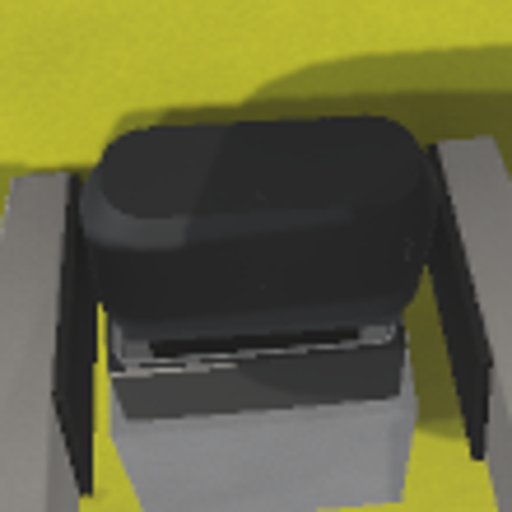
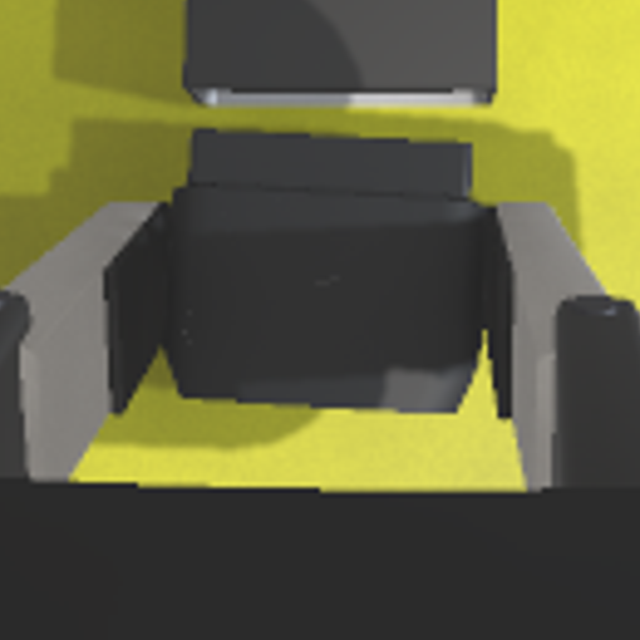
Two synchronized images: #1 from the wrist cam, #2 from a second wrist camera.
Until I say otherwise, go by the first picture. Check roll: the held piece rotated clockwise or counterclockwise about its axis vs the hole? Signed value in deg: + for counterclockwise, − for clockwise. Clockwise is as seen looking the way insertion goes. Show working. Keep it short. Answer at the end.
Across its leading end, its midline runs from (121, 313) to (395, 295)
Matched to the hole, that would run from (121, 313) to (395, 295)
So it's rolled about 0°
Answer: 0
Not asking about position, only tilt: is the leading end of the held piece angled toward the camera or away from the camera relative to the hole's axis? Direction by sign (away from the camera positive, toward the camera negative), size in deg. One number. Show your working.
If it were straight, the held piece would be seen about 26° from end-on
It's seen about 26° from end-on
Its rear end leans 26 - 26 = 0°
Answer: 0
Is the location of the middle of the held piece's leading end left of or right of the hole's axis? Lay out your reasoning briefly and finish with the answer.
Leading end at (259, 305), hole at (253, 320)
Gap along the axis ≈ 5.3 mm
Pushed straight in, it lands at (260, 323)
Its miss has a component of 7.4 px right
Scale that way ≈ 8.03 px/mm
Offset = 7.4 / 8.03 = 0.9 mm
Answer: Right
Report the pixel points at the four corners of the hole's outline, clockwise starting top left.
(116, 300), (384, 277), (393, 338), (118, 362)
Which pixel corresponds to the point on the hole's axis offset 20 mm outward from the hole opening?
(244, 243)
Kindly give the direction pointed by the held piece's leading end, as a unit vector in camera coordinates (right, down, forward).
[-0.08, 0.58, 0.81]
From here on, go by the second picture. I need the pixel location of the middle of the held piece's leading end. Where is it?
(332, 140)
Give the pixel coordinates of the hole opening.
(341, 98)
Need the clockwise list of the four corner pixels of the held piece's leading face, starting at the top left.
(190, 127), (473, 141), (471, 152), (200, 138)
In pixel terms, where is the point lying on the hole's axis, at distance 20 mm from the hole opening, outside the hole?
(339, 263)
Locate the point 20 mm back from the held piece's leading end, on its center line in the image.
(322, 307)
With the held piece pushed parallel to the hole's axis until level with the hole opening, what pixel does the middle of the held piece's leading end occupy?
(333, 97)
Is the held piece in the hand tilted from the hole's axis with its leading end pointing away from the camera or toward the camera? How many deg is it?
0 deg
